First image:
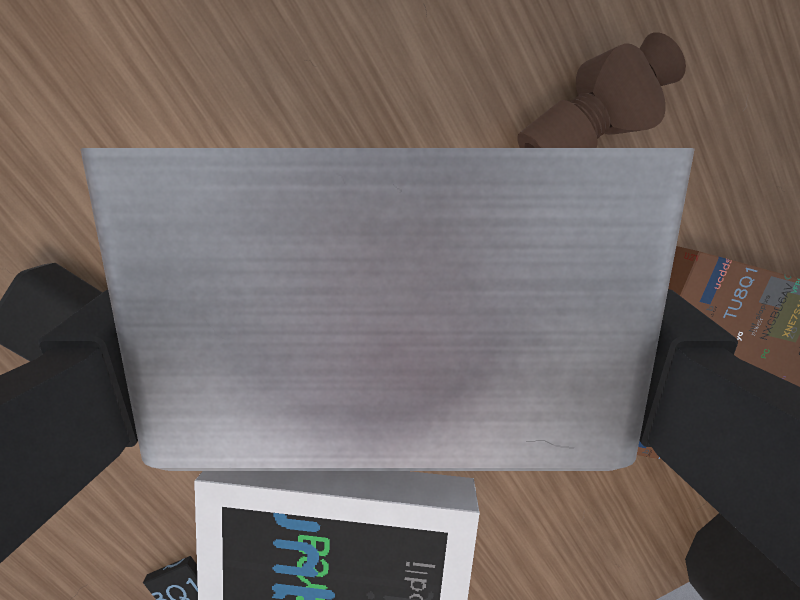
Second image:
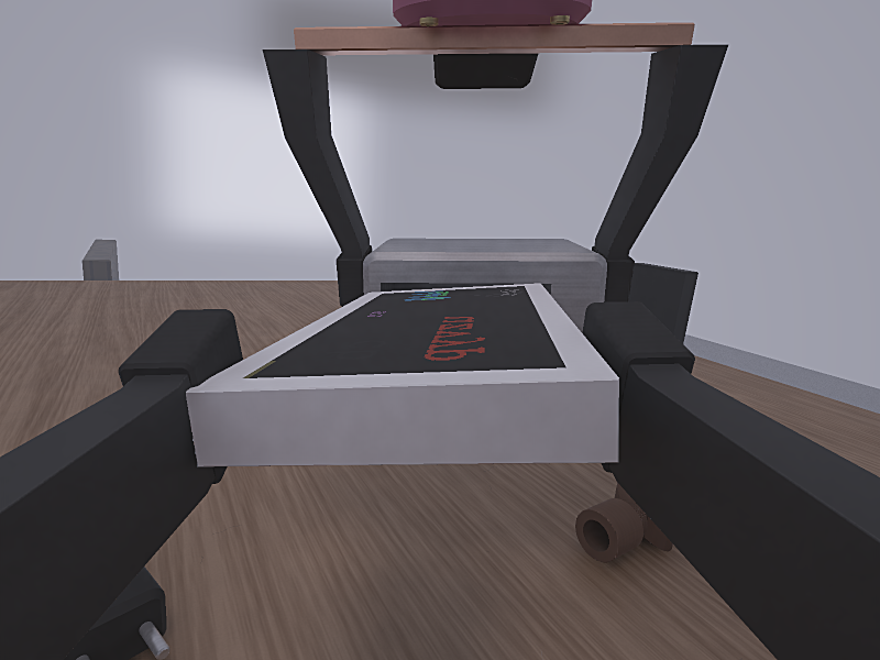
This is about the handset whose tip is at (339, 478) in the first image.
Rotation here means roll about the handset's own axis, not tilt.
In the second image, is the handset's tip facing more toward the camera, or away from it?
Away
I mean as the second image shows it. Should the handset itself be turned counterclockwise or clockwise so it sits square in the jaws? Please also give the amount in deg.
Clockwise, 3°
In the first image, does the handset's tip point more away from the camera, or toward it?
Toward
